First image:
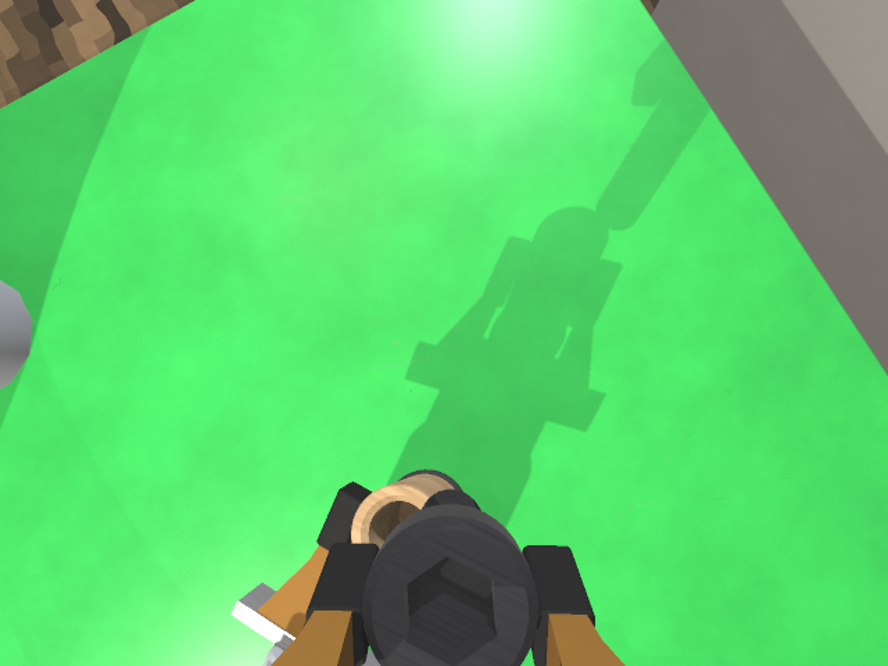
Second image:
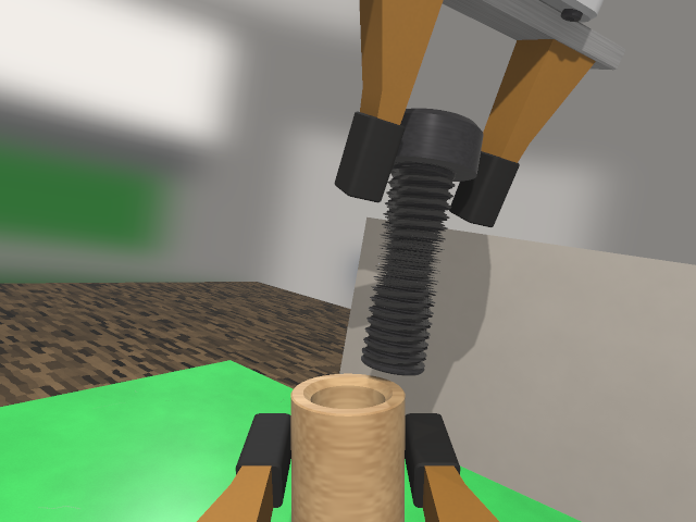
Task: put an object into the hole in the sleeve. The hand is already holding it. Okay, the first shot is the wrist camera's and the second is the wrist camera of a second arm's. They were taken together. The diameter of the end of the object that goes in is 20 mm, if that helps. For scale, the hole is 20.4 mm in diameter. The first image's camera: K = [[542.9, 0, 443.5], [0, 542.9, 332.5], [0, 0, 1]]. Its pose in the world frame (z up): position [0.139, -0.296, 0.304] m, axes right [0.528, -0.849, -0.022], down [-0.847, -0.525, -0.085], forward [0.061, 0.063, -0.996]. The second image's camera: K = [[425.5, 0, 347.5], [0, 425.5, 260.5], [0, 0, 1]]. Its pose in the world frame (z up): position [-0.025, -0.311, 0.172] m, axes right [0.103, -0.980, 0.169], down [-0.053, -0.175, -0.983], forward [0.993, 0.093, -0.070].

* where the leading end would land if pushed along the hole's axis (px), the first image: (452, 519)
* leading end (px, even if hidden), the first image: (450, 521)
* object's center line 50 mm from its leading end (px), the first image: (450, 570)
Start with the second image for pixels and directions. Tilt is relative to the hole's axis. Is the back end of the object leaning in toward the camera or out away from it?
away
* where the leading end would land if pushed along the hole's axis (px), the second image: (391, 376)
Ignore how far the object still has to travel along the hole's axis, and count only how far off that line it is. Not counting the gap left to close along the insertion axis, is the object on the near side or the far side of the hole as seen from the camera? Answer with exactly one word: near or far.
far
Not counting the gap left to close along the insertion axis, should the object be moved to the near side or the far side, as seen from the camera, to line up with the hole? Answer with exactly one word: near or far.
near
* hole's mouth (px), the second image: (347, 391)
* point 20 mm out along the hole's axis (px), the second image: (347, 318)
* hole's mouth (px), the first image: (397, 535)
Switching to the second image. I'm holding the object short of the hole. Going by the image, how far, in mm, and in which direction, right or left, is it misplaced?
12.6 mm, right
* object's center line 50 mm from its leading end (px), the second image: (418, 201)
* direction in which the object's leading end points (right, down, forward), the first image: [0.01, 0.13, 0.99]
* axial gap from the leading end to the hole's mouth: 3.3 mm
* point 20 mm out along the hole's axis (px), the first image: (380, 548)
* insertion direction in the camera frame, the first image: [0.17, 0.17, 0.97]
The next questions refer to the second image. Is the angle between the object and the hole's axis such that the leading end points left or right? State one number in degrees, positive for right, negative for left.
-9
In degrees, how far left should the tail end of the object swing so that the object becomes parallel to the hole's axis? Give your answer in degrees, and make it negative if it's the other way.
9
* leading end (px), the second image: (391, 365)
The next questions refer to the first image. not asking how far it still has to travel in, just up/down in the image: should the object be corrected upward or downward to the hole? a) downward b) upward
a
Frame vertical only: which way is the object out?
Toward the top
